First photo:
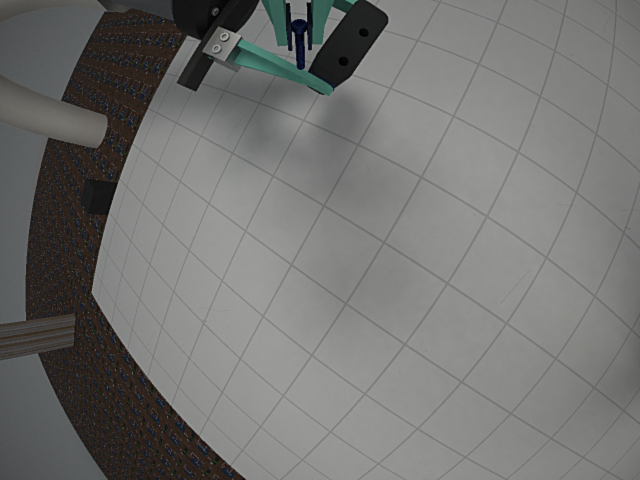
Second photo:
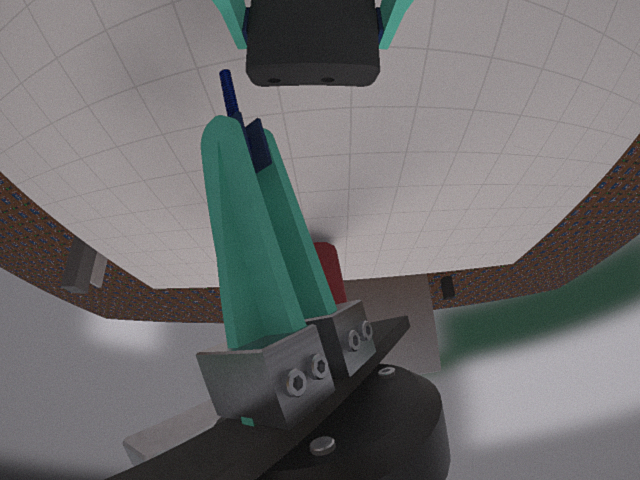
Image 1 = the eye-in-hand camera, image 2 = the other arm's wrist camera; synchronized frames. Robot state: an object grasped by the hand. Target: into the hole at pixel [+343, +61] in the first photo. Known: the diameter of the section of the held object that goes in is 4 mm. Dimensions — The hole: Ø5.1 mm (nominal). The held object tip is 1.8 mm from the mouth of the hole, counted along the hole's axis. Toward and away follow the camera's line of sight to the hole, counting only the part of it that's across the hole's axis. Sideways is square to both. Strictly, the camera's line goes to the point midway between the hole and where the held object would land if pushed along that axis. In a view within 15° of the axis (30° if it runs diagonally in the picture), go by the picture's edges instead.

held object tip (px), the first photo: (300, 66)
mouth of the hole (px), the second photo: (274, 80)
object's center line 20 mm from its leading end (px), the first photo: (299, 40)
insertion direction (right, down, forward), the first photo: [-0.11, -0.38, 0.92]
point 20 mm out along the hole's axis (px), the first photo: (353, 51)

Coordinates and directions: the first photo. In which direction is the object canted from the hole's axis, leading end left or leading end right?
right
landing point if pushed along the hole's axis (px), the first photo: (300, 67)
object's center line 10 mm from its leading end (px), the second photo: (229, 94)

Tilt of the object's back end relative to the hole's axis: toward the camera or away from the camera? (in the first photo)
away

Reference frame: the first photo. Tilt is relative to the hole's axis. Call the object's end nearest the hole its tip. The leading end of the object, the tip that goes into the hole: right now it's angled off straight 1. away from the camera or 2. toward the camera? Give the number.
2
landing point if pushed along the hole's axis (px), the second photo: (225, 67)
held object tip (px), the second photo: (224, 72)

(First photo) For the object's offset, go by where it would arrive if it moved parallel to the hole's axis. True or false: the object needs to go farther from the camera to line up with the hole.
True

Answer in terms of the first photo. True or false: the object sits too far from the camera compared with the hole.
False

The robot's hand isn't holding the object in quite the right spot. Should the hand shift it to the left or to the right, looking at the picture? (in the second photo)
It should shift it to the right.
